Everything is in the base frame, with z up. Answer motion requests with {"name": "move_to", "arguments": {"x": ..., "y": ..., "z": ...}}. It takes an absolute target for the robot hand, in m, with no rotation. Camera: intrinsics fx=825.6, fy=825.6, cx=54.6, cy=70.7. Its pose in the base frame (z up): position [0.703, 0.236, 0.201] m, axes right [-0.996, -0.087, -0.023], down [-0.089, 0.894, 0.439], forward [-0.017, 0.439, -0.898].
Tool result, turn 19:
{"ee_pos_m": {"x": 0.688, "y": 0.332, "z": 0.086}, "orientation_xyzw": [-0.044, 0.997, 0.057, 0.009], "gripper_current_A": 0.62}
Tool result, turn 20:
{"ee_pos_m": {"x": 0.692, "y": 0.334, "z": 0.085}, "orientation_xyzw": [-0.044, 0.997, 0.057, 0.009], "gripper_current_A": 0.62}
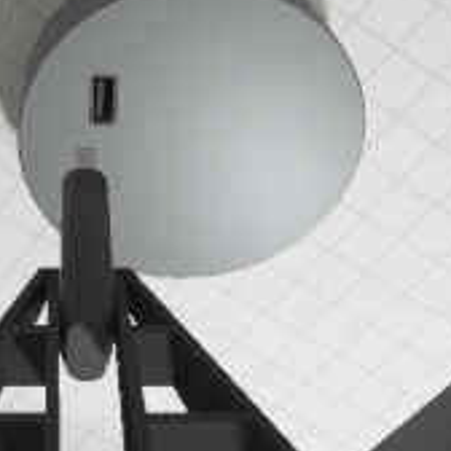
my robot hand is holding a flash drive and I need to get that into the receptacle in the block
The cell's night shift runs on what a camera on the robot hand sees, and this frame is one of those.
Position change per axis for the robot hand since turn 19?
{"x": 0.004, "y": 0.002, "z": -0.001}
